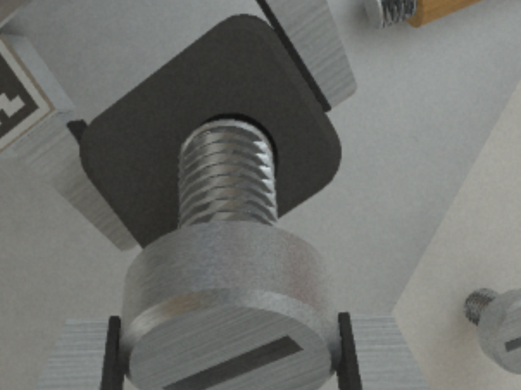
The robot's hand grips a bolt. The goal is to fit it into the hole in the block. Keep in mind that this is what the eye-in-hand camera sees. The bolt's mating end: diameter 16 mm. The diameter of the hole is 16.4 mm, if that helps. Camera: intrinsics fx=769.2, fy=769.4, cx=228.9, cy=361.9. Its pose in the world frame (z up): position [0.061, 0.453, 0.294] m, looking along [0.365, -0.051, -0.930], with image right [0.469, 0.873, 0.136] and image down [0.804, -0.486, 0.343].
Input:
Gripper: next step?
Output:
Swing the bolt's tail end 3° to the left and 30° toward the top of the picture, pivoting on its leading end. Shift the bolt 0.7 mm to the right and 1.8 mm toward the bottom of the picture. Then slide it straight in.
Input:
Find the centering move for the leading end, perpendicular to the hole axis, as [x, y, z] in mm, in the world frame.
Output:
[1.9, -0.2, 0.0]
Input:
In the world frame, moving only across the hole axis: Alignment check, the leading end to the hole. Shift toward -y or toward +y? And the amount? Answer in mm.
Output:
-y, 0.2 mm
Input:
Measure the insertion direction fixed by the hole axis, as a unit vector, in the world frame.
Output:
[0.00, 0.19, -0.98]
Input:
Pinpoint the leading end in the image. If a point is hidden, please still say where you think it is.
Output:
(226, 156)
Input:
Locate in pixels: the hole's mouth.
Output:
(231, 162)
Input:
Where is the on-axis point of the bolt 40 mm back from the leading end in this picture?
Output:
(229, 350)
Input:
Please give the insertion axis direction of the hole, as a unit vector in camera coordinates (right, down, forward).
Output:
[0.03, -0.43, 0.90]
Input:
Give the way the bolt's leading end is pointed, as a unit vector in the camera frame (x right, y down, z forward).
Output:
[-0.01, -0.82, 0.57]
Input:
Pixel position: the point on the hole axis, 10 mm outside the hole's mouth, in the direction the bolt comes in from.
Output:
(229, 174)
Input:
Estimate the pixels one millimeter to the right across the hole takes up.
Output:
5.8
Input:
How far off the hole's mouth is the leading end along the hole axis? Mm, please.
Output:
Unclear from nearly end-on: about 0 to 9 mm. A side view would settle it.
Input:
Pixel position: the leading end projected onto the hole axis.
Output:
(230, 166)
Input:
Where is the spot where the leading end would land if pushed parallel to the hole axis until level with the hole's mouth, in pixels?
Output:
(227, 151)
